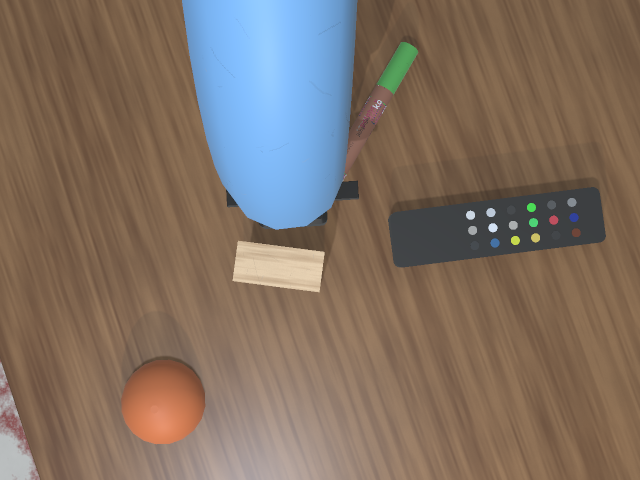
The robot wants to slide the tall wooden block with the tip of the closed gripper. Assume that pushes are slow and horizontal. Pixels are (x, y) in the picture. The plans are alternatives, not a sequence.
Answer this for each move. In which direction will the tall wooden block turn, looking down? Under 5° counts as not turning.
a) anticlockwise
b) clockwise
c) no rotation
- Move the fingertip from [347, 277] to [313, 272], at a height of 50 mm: c
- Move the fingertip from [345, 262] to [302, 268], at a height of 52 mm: c
